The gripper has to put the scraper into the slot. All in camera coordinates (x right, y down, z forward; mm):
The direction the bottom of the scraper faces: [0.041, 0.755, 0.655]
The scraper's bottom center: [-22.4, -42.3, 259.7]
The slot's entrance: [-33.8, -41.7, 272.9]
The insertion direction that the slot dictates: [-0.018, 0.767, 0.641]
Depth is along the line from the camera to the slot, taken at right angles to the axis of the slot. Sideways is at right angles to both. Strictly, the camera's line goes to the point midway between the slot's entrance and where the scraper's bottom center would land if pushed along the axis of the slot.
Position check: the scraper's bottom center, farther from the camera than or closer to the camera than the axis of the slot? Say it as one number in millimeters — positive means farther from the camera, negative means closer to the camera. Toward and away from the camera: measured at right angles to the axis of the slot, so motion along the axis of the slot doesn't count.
-11
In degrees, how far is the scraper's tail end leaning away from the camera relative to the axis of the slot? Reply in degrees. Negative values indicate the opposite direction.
-1
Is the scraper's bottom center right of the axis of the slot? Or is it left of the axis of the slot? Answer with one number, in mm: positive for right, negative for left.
10
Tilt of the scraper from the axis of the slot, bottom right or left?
Right
